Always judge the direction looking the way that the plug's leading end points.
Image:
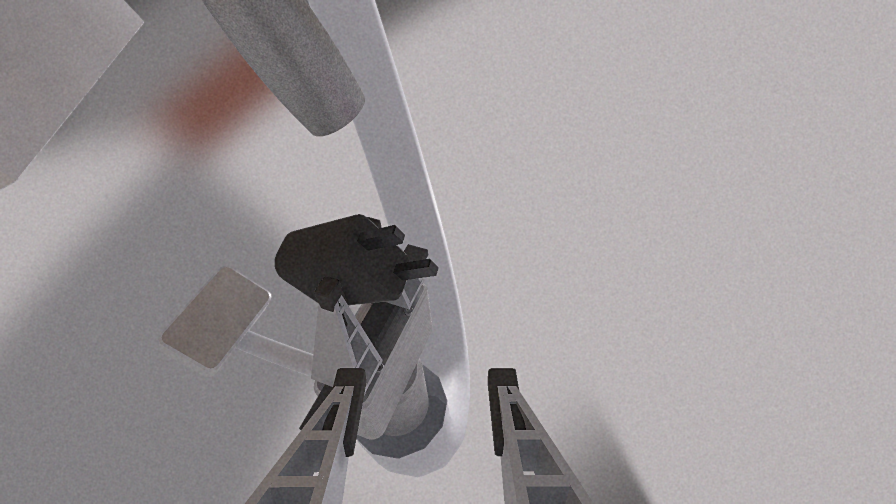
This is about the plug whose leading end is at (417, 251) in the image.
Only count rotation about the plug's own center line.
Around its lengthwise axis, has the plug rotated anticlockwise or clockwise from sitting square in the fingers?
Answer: Clockwise
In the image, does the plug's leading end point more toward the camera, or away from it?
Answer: Toward
